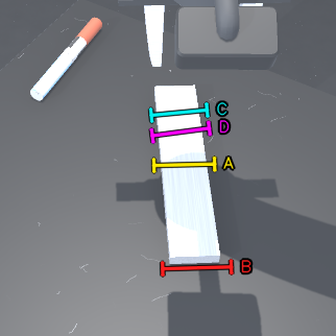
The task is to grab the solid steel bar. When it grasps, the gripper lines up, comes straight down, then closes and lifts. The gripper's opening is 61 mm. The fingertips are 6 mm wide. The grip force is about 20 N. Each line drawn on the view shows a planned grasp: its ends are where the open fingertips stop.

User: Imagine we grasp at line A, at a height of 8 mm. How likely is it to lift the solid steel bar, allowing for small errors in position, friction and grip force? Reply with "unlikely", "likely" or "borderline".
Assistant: likely
